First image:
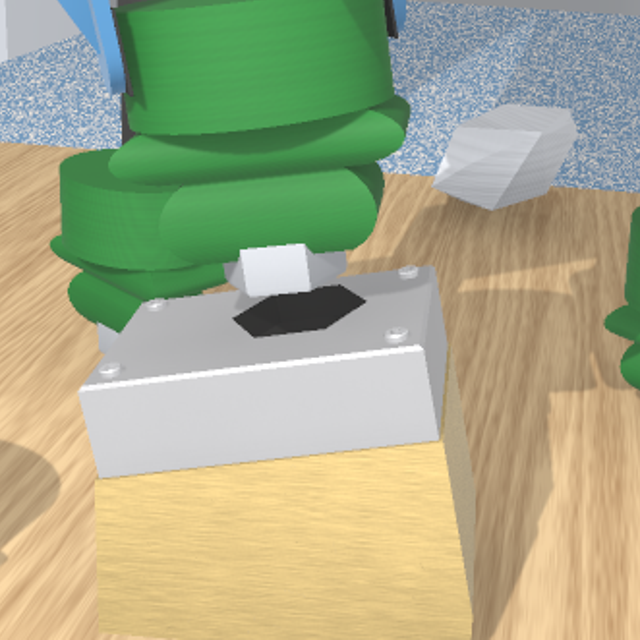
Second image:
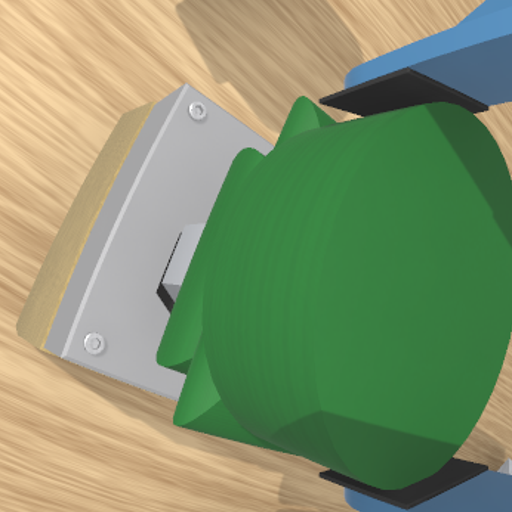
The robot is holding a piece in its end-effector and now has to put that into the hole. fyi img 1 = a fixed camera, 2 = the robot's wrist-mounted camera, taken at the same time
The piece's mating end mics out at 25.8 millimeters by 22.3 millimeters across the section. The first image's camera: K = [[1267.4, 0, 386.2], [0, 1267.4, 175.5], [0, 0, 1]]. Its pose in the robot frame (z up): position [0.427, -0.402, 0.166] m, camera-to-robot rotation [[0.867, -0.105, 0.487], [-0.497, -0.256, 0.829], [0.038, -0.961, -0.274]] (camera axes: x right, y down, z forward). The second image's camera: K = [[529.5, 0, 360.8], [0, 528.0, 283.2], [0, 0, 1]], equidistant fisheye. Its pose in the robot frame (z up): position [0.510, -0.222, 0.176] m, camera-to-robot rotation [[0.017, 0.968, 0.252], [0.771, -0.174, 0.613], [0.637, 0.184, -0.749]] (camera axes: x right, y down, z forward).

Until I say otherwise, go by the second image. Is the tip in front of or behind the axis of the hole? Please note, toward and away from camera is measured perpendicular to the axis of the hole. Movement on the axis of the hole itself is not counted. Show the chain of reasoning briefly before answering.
The second image: tip at x=213, y=274, hole at x=213, y=285
The first image: tip at x=286, y=277, hole at x=299, y=310
Let g be the gap along the axis, d the offset away from the second image's camera, and s the offset downward in the second image
s ≈ -2.4 mm
In the second image it looks -0.1 mm out along the axis: 0.49 g + 0.87 d + 0.02 s = -0.1
In the first image it looks 7.1 mm out along the axis: 0.94 g + 0.33 d + 0.07 s = 7.1
Solving: g = 9.7 mm, d = -5.5 mm
Answer: In front
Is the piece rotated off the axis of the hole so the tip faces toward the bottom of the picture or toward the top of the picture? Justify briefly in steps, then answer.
Tip at x=213, y=274
50 mm back along its center line: x=390, y=287
If it were straight, that would be at x=386, y=270
The difference has a component of 17.9 px toward the bottom of the picture
At about 6.97 px/mm, that's 17.9 / 6.97 = 2.6 mm
Its rear end leans asin(2.6 / 50) = 3° that way, so its tip points toward the top of the picture
Answer: Up
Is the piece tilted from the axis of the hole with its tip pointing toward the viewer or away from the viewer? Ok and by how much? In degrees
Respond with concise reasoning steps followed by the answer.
If it were straight, the piece would be seen about 29° from end-on
It's seen about 30° from end-on
Its rear end leans 30 - 29 = 1° away from the viewer, so its tip points toward the viewer
Answer: 1° toward
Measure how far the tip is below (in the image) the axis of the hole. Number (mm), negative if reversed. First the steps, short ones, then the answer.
Tip at x=213, y=274, hole at x=213, y=285
Gap along the axis ≈ 9.7 mm
Pushed straight in, it lands at x=192, y=275
Its miss has a component of 10.2 px toward the top of the picture
Scale that way ≈ 4.29 px/mm
Offset = 10.2 / 4.29 = 2.4 mm
Answer: -2.4
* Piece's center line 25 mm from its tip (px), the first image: x=269, y=161
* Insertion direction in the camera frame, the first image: [0.16, 0.95, 0.25]
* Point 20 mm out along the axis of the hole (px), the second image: x=260, y=285
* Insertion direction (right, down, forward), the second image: [-0.71, 0.00, 0.71]
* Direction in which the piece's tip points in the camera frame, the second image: [-0.72, -0.05, 0.69]
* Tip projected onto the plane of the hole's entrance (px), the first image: x=295, y=320
